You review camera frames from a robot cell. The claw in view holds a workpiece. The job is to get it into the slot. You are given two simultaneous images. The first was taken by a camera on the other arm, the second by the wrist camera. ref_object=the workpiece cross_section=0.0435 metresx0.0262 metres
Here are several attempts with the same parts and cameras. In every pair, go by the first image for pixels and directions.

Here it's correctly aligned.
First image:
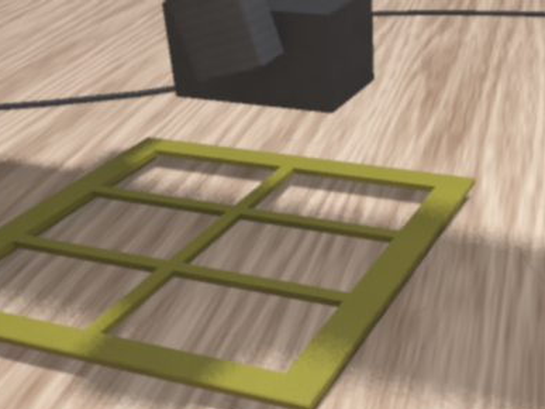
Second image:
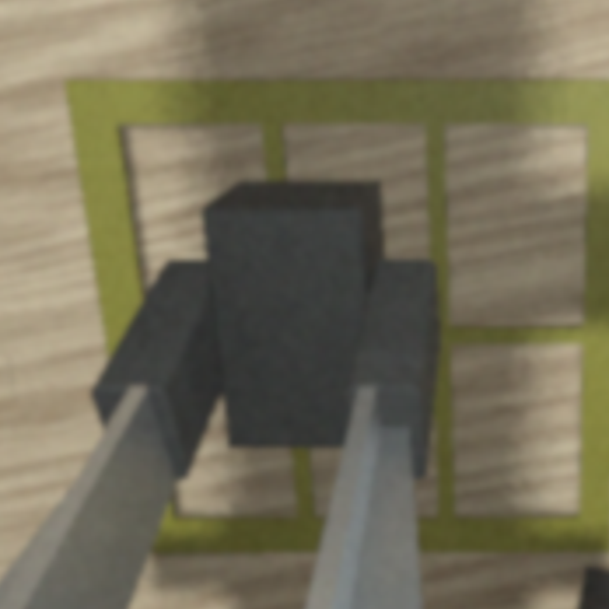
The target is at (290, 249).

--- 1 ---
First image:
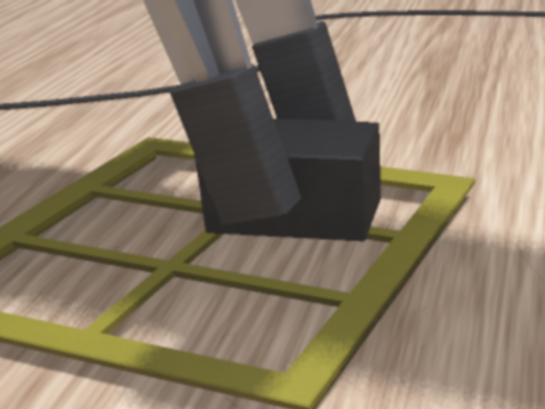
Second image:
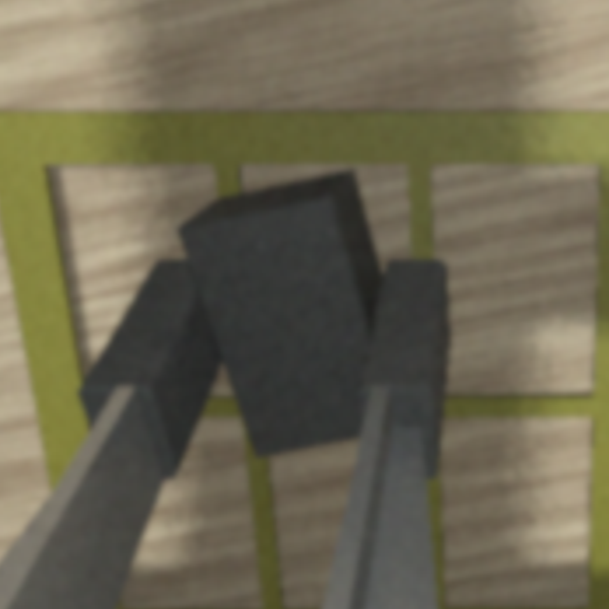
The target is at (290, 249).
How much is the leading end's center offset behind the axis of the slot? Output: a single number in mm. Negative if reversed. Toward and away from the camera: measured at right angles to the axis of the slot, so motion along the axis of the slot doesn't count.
-1.2
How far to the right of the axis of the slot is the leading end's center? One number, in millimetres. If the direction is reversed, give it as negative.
2.4
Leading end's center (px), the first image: (296, 217)

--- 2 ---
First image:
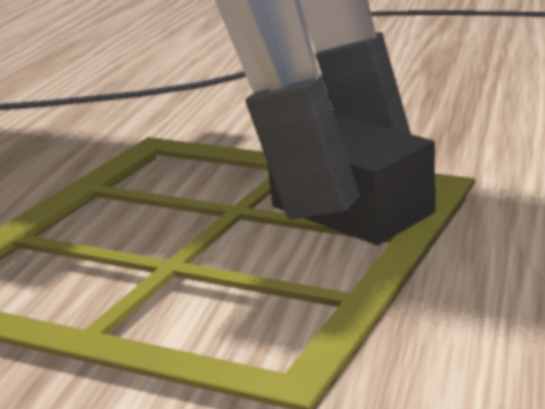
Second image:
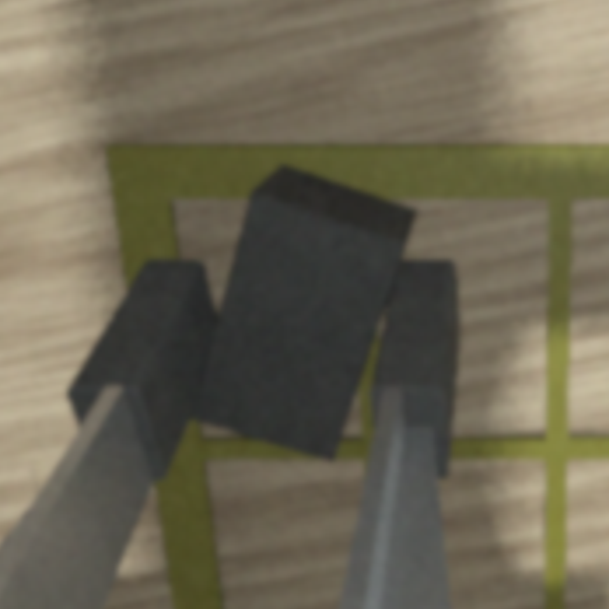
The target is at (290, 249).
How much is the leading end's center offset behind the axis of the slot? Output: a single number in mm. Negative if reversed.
21.3
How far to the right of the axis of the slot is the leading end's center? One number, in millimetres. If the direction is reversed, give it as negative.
19.0
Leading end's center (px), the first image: (352, 210)
